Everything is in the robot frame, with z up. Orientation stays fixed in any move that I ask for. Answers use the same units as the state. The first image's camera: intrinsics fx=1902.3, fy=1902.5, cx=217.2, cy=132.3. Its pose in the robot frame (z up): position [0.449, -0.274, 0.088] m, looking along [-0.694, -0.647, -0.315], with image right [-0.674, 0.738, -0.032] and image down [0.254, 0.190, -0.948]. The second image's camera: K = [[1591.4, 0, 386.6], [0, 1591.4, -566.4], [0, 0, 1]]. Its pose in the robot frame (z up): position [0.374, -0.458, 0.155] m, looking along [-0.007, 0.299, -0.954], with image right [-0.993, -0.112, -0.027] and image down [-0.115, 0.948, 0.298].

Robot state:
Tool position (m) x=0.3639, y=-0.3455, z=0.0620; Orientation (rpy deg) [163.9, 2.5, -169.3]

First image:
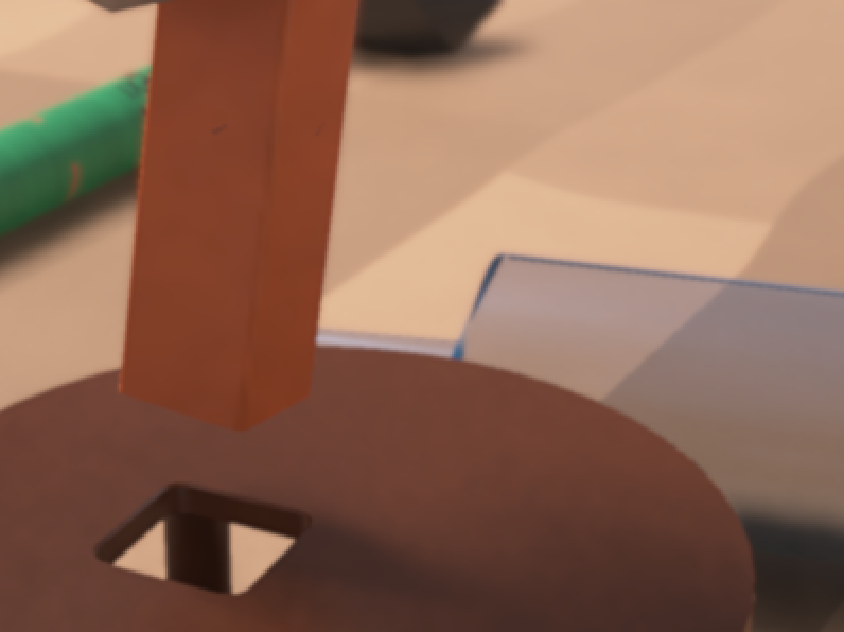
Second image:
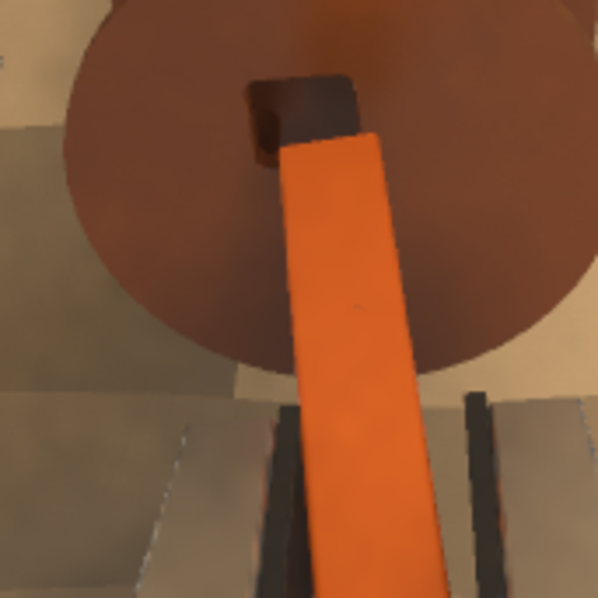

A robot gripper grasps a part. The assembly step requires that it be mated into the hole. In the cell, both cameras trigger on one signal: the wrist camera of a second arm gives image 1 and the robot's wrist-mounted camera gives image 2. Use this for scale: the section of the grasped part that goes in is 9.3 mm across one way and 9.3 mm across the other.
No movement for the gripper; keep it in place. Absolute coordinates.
x=0.3639, y=-0.3455, z=0.0620
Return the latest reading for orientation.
[163.9, 2.5, -169.3]
